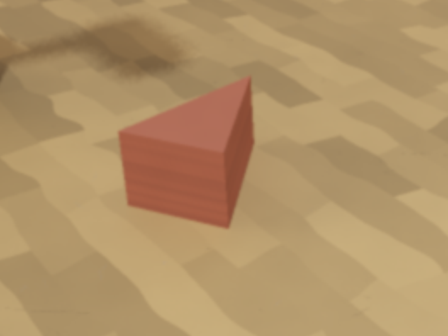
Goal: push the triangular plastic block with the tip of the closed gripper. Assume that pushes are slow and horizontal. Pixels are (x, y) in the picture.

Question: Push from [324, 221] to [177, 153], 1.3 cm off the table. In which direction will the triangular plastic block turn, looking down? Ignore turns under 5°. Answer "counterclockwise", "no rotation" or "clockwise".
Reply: clockwise
